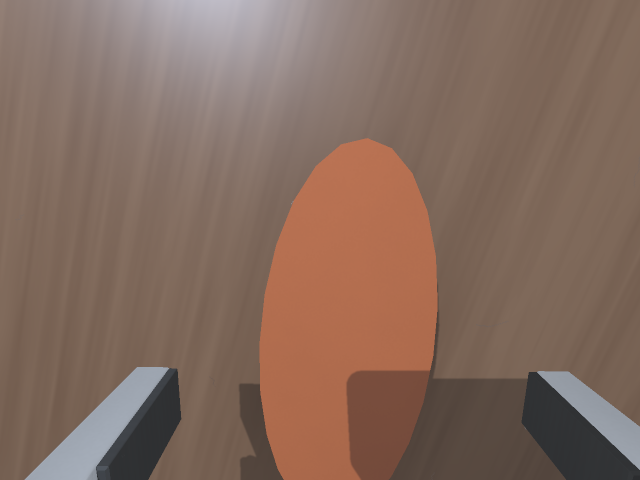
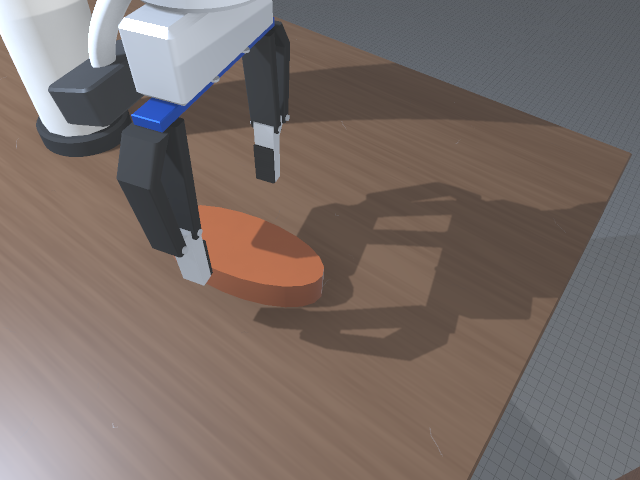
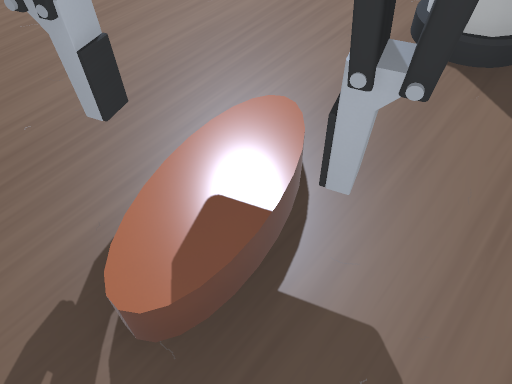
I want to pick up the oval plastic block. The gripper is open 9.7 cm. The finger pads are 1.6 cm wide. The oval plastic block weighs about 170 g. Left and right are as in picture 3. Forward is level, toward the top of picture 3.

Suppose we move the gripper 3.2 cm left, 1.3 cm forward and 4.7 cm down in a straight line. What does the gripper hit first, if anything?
The oval plastic block
